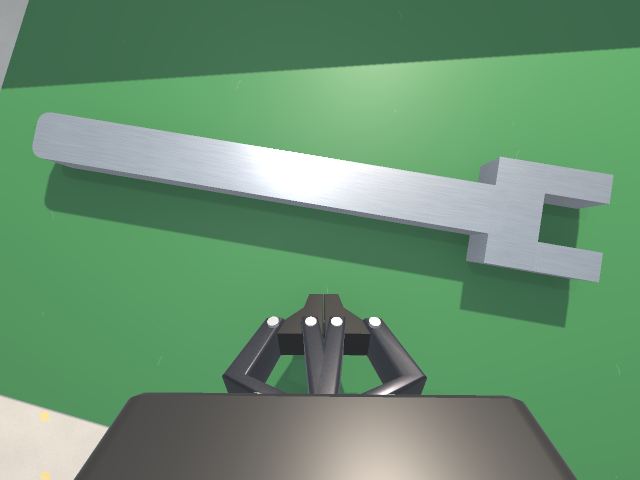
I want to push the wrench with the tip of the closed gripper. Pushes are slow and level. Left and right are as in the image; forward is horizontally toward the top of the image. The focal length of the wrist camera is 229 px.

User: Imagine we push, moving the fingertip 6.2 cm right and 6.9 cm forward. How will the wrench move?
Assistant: It slides, and turns counterclockwise by about 15° (seen from above).

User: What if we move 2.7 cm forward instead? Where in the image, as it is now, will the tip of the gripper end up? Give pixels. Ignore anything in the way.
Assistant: (323, 248)

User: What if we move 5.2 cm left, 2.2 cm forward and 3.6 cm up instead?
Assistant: (169, 264)
